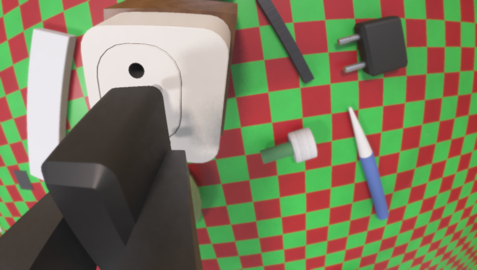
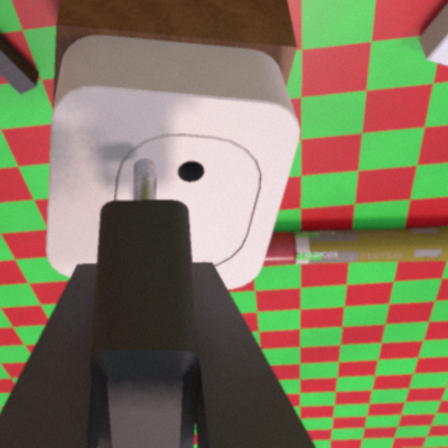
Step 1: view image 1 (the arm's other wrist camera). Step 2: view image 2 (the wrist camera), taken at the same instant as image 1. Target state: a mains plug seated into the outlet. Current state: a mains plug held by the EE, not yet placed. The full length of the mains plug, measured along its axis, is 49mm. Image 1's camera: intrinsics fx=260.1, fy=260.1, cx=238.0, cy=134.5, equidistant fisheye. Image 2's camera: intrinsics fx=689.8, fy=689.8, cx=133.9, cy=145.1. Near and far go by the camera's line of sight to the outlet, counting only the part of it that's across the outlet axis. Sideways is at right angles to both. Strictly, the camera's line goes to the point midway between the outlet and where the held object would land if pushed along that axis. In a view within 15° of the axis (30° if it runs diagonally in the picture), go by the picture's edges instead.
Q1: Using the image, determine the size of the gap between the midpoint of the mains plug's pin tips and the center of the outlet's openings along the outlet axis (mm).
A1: 4.3 mm

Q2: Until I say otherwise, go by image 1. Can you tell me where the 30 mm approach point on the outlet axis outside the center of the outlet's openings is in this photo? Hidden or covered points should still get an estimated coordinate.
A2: [102, 156]

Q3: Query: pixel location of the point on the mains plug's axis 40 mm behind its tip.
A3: [117, 211]

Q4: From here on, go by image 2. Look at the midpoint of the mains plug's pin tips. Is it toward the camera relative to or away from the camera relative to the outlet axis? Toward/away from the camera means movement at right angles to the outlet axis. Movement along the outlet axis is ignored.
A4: toward

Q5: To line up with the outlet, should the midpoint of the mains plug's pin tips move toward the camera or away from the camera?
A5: away

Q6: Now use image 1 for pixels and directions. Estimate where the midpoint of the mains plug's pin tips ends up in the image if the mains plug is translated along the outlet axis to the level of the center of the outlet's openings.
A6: [163, 110]

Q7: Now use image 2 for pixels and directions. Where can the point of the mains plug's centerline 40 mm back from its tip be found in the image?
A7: [145, 379]

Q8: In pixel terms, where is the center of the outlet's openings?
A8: [184, 207]

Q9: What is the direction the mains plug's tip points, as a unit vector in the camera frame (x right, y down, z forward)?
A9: [0.01, -0.64, 0.77]

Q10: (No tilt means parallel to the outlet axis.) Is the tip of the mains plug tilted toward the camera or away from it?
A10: toward

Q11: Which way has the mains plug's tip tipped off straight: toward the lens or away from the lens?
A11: Toward the lens, by 4.5°.

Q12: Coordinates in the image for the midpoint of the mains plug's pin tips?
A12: [145, 200]

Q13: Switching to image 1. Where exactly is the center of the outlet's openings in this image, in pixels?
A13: [138, 96]

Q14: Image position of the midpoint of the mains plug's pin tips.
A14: [160, 117]

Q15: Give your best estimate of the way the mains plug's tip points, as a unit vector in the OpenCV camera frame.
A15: [-0.01, -0.53, 0.85]

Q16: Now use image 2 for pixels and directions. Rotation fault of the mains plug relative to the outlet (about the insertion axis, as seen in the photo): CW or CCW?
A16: CCW

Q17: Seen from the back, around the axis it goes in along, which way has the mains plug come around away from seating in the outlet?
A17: Counterclockwise

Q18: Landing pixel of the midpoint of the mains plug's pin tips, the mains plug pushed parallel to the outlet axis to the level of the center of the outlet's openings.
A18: [145, 187]

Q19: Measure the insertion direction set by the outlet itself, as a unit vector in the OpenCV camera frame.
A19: [0.00, -0.58, 0.82]

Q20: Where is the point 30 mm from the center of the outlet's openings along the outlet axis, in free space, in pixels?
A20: [194, 318]

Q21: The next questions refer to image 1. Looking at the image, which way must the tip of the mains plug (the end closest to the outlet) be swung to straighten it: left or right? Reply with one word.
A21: left

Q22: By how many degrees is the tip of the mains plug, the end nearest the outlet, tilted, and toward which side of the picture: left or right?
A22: 2.1° to the right
